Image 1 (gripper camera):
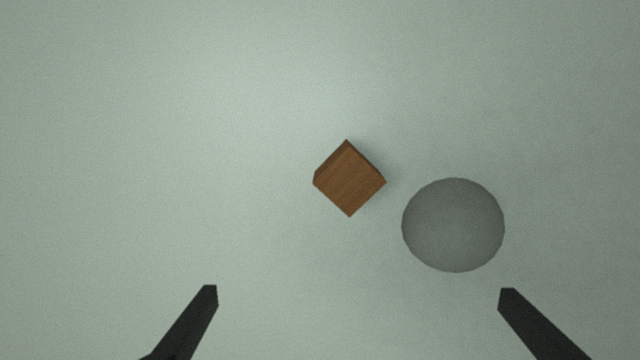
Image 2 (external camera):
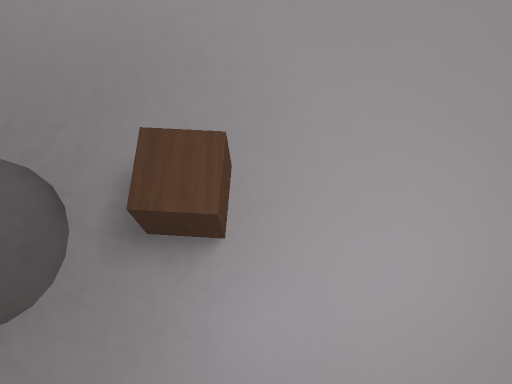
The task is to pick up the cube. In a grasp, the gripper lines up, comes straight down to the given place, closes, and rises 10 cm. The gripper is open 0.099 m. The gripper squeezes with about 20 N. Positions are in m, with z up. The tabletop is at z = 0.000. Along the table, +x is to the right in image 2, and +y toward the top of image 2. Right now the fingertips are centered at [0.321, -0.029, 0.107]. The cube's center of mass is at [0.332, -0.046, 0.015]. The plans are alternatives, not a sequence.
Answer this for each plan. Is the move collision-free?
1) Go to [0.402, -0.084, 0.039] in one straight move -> Yes
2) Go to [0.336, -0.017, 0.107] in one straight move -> Yes
